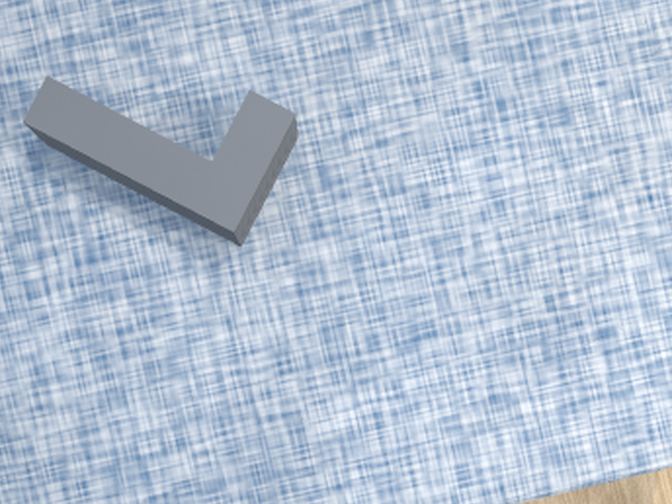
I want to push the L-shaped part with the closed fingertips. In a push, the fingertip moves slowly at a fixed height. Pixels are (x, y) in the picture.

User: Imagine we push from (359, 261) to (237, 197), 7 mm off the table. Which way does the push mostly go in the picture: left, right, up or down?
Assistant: left

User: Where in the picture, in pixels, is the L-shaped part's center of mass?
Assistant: (175, 160)

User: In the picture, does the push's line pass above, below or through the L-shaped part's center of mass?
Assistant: Through it

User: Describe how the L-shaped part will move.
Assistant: It slides along with almost no turn.
